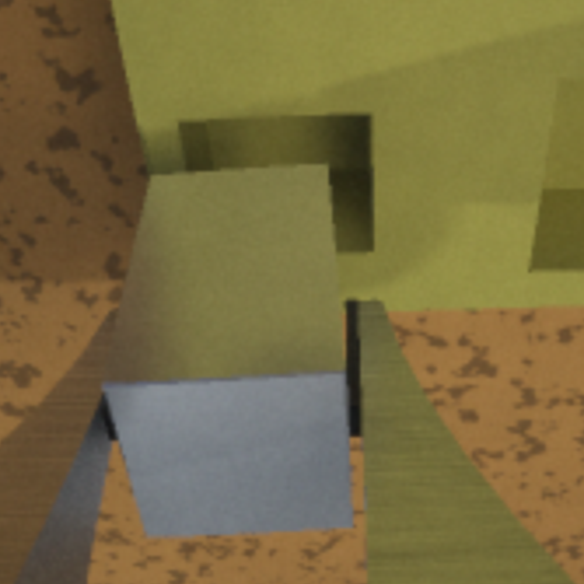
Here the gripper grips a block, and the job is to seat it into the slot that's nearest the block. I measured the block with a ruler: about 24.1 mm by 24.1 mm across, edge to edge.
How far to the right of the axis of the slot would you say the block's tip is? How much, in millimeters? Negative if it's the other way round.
-4.6

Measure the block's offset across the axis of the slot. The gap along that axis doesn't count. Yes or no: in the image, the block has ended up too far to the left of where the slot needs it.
Yes

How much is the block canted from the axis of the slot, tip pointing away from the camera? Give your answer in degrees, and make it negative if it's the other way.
12

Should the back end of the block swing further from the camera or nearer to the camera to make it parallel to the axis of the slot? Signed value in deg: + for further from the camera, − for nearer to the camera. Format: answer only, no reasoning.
12

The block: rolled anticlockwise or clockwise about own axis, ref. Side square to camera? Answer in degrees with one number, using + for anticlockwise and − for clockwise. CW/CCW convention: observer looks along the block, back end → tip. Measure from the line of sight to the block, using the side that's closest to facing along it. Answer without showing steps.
8

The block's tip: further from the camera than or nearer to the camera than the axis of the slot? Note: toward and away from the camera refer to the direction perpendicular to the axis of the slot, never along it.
Nearer

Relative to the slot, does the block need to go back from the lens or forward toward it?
Back from the lens, 1.3 mm.

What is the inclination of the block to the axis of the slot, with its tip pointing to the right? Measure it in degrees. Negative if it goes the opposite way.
-1

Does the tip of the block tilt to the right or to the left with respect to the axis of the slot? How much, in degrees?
Left, 1°

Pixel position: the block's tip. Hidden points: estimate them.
[246, 242]

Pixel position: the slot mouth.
[281, 190]

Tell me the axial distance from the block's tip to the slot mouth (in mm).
13.3 mm

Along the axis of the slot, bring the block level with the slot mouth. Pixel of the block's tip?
[252, 181]
